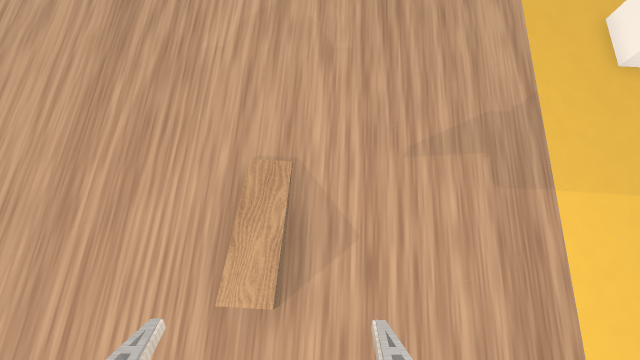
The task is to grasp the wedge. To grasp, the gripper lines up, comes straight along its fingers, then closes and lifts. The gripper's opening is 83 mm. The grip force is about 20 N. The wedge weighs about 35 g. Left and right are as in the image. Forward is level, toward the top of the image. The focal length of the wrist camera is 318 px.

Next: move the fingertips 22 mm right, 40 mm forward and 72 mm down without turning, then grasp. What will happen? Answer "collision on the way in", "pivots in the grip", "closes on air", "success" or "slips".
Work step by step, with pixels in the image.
Open fingertips: (257, 243) and (383, 244)
Their height above the table: 9 mm
Way in: a finger hits the wedge at (241, 281).
Answer: collision on the way in

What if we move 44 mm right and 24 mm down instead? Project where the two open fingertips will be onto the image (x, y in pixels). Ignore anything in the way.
(281, 317) and (456, 317)

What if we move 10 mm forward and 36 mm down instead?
(198, 293) and (359, 294)
